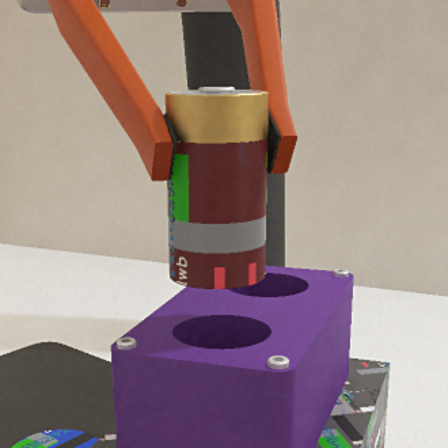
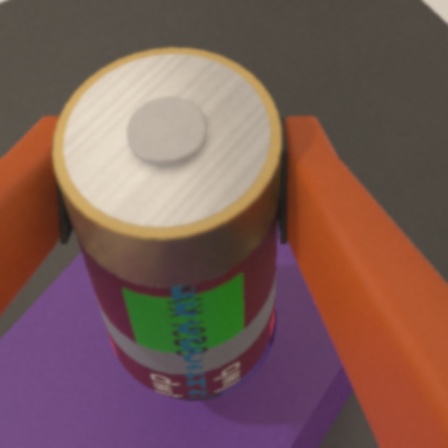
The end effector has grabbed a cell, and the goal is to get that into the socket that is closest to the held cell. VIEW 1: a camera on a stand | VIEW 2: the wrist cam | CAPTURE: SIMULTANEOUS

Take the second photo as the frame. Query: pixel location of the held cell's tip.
(191, 310)

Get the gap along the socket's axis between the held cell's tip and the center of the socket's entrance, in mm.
18.0 mm

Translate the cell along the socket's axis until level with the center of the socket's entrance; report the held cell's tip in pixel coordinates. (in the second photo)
(195, 346)

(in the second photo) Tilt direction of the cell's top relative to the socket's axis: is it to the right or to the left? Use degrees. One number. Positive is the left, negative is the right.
0

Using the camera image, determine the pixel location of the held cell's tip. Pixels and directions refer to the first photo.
(217, 276)

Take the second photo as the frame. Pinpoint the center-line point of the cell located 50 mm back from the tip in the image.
(173, 174)

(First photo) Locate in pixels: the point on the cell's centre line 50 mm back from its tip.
(216, 127)

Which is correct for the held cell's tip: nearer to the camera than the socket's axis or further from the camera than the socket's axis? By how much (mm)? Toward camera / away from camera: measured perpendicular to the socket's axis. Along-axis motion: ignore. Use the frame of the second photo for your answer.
nearer, 5.9 mm

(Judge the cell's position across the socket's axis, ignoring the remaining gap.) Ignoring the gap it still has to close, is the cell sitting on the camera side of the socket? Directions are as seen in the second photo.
Yes

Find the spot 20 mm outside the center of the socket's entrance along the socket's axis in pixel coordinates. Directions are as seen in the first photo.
(221, 275)

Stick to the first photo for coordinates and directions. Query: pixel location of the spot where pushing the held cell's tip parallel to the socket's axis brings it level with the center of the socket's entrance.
(217, 325)

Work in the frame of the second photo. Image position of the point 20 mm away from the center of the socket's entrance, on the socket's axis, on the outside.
(194, 277)

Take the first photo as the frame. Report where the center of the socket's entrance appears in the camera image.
(221, 330)

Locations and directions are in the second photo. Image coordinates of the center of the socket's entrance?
(198, 318)

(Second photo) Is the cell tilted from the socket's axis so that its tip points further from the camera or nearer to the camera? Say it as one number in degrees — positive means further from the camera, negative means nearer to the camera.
0
